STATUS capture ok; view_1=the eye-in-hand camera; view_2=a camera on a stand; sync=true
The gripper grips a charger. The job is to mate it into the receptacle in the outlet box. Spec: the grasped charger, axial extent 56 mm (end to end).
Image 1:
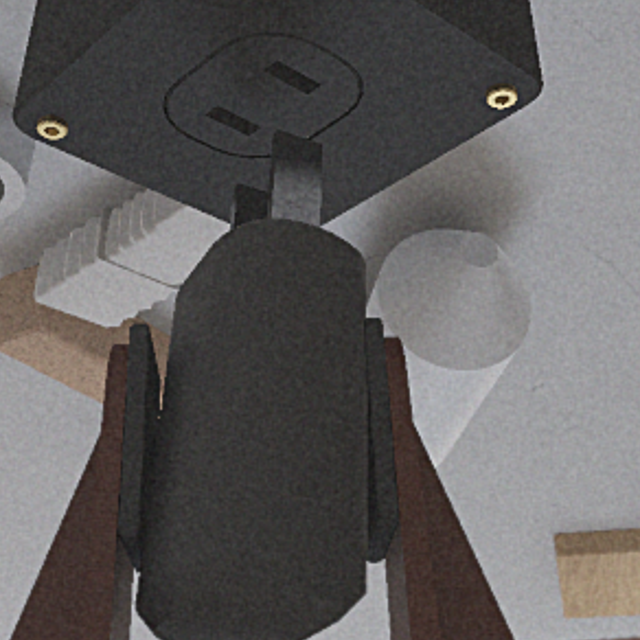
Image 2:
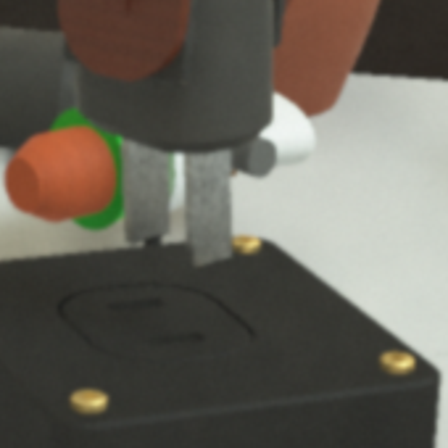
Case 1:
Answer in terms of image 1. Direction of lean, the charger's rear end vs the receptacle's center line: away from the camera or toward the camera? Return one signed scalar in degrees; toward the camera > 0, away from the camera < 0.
+3
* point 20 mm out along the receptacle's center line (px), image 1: (257, 228)
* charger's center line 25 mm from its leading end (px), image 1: (265, 336)
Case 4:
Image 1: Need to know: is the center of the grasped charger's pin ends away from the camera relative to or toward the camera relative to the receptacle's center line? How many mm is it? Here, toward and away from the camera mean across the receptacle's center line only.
1.7 mm away
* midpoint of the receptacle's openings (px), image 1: (262, 100)
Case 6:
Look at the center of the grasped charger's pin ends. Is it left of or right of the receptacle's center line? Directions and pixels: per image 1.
right
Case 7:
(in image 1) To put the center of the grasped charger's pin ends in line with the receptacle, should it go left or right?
left
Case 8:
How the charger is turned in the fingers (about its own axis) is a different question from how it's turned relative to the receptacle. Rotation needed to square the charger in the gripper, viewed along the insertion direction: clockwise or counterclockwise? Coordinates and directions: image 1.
Counterclockwise
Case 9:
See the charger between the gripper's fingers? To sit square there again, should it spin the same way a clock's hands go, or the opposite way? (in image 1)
It should spin the opposite way to a clock's hands, by 24°.
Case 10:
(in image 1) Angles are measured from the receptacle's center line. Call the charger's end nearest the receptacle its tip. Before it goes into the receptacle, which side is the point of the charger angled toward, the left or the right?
It's angled toward the right.
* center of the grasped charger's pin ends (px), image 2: (178, 250)
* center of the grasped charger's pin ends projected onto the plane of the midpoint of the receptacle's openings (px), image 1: (278, 108)
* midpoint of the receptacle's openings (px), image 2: (155, 321)
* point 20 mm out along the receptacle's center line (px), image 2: (161, 173)
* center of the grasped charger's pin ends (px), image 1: (276, 165)
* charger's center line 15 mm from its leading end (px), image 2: (175, 138)
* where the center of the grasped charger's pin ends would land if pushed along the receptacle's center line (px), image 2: (175, 319)
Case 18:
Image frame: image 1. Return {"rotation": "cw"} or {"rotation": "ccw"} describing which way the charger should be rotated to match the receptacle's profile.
{"rotation": "cw"}
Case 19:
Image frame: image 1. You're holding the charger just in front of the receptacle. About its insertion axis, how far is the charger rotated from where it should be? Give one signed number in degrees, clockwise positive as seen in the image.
-15°
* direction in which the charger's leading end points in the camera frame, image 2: [0.02, 0.94, 0.35]
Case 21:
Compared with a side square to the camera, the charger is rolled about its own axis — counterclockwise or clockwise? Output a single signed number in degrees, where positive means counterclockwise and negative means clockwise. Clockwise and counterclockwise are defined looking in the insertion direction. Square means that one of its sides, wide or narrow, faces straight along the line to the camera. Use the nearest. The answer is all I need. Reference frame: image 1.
-22
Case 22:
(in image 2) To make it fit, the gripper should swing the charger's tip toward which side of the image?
Left
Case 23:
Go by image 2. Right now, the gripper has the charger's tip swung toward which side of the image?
Right
